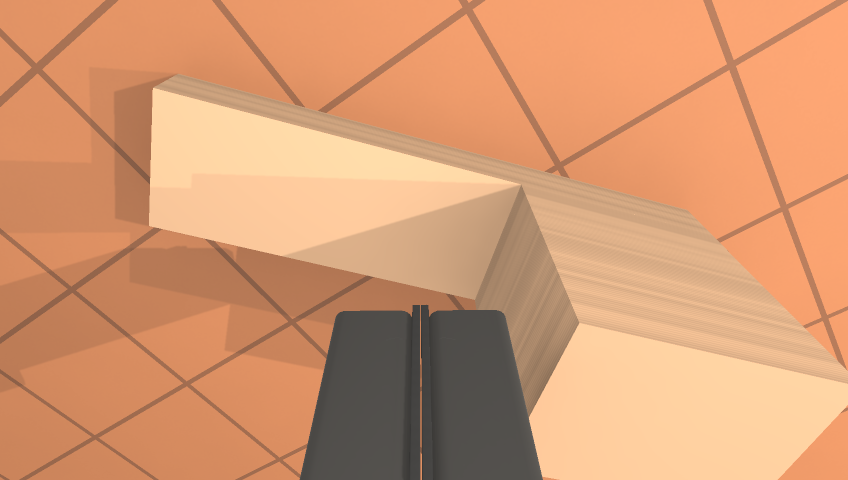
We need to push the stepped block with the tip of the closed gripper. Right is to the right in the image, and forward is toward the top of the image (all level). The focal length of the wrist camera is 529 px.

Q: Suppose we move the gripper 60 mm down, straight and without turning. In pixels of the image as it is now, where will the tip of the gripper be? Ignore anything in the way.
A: (420, 206)

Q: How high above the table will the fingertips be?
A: 2 mm

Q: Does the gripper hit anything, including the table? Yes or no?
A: Yes
